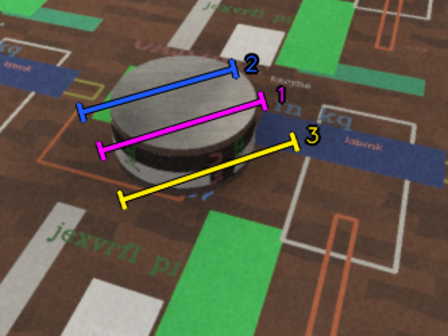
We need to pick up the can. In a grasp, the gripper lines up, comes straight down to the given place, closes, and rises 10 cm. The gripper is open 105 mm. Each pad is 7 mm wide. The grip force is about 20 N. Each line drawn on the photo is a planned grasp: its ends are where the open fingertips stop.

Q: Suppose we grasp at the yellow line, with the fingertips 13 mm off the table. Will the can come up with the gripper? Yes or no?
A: No
